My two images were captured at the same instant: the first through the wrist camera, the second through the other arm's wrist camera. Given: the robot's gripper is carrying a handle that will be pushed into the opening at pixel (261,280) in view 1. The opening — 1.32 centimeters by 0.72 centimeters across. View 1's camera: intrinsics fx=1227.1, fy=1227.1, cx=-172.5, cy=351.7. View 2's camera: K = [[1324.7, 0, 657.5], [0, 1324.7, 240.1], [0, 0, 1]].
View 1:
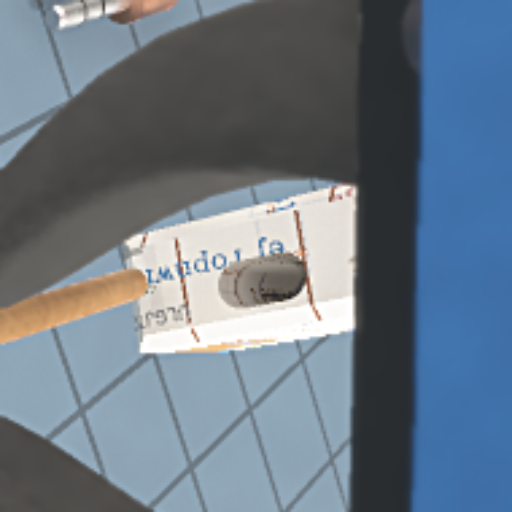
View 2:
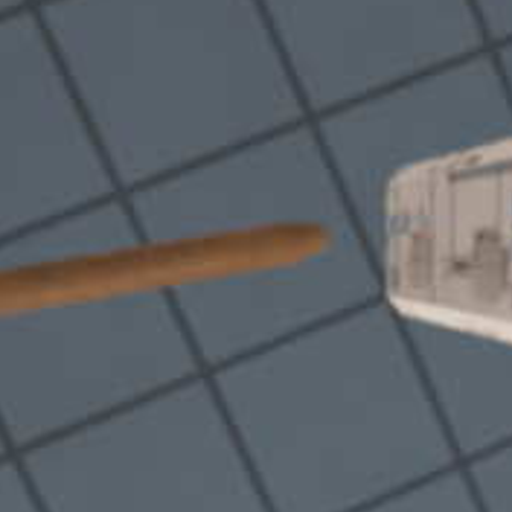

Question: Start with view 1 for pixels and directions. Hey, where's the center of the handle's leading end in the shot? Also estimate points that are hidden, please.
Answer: (128, 284)
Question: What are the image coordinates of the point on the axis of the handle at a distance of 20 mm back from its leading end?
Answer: (57, 306)
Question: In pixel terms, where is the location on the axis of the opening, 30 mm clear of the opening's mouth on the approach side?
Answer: (171, 272)
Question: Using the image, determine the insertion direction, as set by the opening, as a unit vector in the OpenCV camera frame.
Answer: [0.65, -0.01, 0.76]
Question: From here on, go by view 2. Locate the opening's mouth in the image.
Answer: (418, 259)
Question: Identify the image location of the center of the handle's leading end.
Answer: (324, 237)
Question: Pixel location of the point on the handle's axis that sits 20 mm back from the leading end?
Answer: (150, 267)
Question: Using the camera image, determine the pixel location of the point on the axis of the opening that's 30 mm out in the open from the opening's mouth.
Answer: (127, 261)
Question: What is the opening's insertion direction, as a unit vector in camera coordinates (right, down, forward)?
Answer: [0.93, 0.00, 0.37]
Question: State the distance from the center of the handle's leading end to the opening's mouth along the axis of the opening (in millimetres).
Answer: 7.9
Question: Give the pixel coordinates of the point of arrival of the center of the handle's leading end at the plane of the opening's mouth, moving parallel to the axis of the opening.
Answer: (390, 237)
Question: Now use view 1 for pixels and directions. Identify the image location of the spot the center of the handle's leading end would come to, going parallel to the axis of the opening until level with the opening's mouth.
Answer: (151, 286)
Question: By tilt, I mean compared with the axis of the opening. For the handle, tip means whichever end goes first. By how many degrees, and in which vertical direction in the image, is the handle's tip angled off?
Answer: 11° up
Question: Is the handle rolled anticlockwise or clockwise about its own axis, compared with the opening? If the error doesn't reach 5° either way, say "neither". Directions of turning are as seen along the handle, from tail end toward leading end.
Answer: neither
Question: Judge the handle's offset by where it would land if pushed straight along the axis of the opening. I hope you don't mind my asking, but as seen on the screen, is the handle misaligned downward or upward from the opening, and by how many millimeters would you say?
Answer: Downward, 2.2 mm
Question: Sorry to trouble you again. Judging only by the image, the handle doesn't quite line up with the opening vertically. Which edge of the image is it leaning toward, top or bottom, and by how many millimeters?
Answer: Bottom, 2.2 mm
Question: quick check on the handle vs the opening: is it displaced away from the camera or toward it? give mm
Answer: away from the camera, 17.1 mm
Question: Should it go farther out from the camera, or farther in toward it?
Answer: Farther in toward the camera, 17.1 mm.
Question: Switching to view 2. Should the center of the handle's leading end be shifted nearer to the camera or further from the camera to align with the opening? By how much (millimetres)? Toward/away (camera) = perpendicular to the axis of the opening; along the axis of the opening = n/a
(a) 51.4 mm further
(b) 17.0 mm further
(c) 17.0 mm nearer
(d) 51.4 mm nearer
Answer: c
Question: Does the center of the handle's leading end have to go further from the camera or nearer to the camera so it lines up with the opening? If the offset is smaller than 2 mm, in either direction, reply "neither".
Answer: nearer
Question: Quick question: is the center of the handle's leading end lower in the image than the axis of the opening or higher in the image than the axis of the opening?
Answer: higher
